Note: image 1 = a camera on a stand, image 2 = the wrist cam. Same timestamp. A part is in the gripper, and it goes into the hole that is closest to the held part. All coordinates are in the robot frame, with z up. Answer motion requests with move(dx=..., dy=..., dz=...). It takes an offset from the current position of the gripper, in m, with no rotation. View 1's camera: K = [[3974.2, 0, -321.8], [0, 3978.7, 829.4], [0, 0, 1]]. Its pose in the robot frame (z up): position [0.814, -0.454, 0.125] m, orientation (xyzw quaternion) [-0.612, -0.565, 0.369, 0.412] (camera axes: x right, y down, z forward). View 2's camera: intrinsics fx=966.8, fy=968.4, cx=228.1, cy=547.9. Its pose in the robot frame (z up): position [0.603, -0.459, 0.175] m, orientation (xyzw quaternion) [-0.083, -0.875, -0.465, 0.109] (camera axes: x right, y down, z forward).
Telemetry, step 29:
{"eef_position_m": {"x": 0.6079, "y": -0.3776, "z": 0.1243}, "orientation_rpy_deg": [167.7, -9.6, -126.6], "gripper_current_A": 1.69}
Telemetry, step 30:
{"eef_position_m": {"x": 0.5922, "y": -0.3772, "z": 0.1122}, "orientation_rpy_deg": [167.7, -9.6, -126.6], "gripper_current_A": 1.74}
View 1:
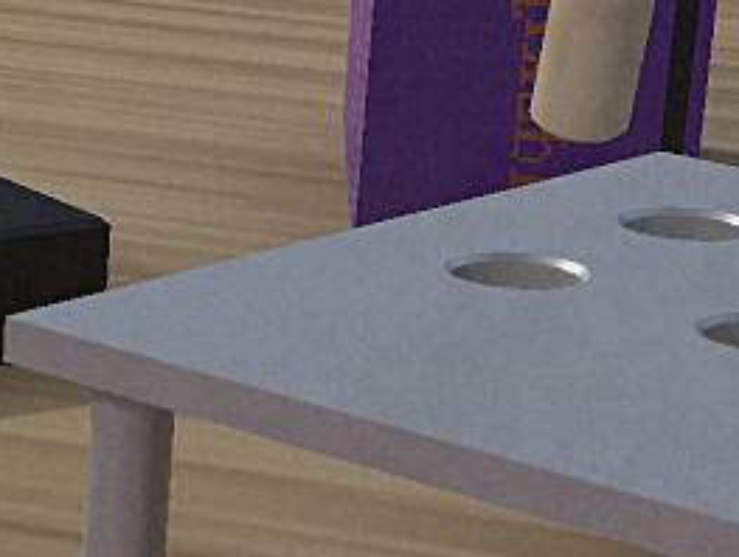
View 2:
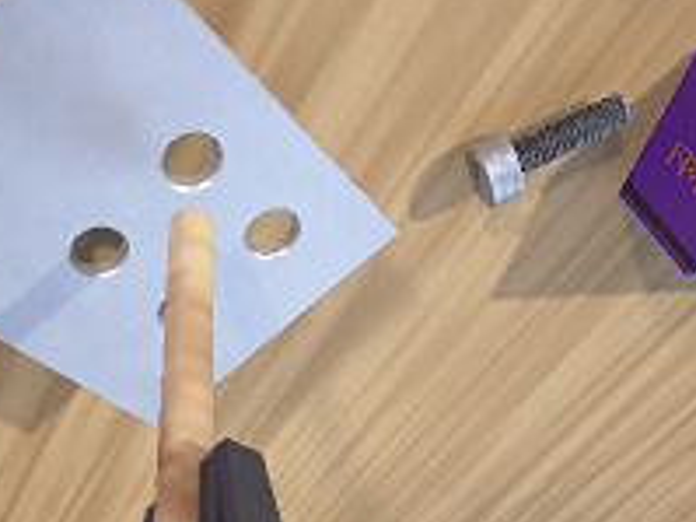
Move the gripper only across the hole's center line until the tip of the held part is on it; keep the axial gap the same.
move(dx=-0.0026, dy=-0.0020, dz=0.0000)
